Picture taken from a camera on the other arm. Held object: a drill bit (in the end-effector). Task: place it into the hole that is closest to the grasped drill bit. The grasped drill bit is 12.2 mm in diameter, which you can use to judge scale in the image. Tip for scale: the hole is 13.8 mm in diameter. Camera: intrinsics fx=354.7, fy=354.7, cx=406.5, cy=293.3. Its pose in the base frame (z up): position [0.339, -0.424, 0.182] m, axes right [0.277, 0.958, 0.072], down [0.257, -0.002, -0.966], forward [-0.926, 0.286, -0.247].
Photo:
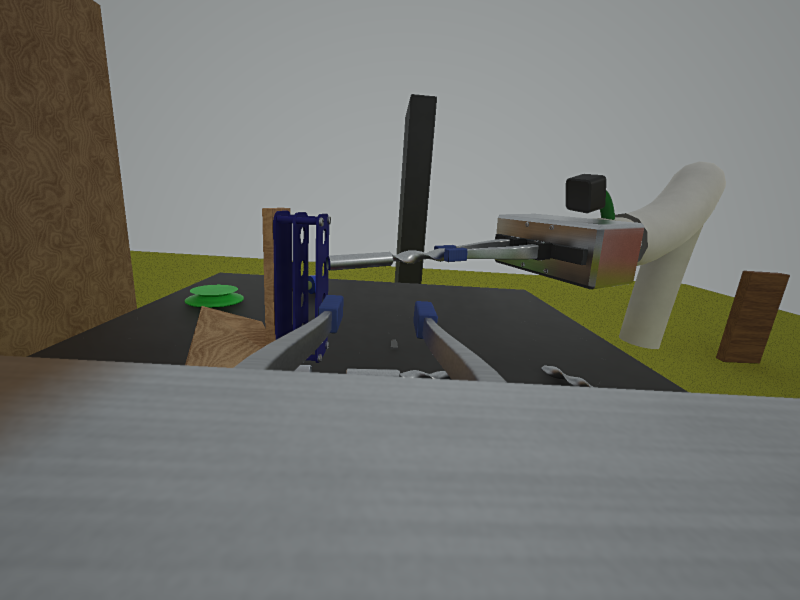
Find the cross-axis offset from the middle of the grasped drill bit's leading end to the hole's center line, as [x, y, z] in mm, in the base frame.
[0.5, -0.1, -5.5]
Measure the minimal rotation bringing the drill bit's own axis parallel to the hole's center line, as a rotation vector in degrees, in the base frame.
[-4, 1, -25]
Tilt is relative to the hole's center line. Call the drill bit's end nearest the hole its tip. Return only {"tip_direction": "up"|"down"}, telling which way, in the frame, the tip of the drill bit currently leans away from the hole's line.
{"tip_direction": "down"}
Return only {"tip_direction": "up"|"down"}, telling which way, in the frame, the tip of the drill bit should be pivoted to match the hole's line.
{"tip_direction": "up"}
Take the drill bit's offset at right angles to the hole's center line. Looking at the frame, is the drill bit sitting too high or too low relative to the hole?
Too high
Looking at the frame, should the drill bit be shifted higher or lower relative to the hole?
Lower
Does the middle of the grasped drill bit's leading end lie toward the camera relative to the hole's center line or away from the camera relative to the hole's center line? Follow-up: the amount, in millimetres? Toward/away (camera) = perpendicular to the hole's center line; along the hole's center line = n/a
Hard to tell from this view: somewhere between 7.0 mm toward and 9.0 mm away. A closer look or another angle would help.
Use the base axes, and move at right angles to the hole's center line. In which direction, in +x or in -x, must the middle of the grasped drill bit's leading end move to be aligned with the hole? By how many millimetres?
Unclear from this view: somewhere between 8.0 mm -x and 5.0 mm +x. A closer look or another angle would help.
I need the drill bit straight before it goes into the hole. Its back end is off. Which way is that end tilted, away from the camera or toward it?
Away from the camera.
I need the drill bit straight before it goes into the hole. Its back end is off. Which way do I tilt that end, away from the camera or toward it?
Toward the camera.
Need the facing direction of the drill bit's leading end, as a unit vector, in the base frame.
[0.15, -0.99, -0.07]
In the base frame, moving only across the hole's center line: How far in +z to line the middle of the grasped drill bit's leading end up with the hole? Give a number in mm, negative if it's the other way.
-5.5
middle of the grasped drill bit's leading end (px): (327, 263)
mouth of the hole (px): (324, 269)
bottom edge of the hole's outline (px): (323, 278)
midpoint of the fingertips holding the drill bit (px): (440, 253)
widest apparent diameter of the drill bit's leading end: 12 px
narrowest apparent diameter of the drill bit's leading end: 3 px
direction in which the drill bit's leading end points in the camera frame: [-0.91, 0.11, -0.41]
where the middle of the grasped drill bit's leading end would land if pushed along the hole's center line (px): (324, 263)
